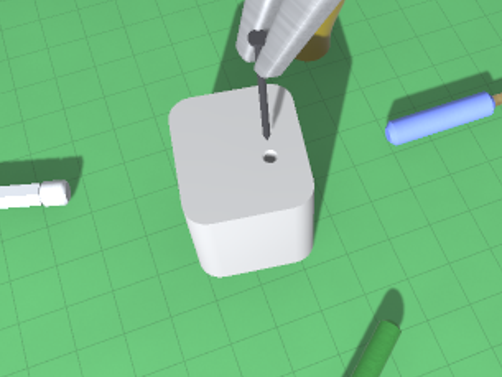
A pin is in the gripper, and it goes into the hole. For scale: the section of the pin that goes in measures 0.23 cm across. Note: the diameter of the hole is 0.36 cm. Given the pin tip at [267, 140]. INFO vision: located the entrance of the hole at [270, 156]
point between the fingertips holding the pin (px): [256, 64]
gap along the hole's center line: 3 mm
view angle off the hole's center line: 31 deg
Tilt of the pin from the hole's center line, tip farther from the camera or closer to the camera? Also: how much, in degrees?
0 deg
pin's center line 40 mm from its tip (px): [259, 57]
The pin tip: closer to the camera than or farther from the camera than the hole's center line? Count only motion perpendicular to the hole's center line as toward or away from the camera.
farther
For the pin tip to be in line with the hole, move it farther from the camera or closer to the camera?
closer
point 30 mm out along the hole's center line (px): [265, 99]
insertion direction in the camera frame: [-0.01, 0.49, 0.87]
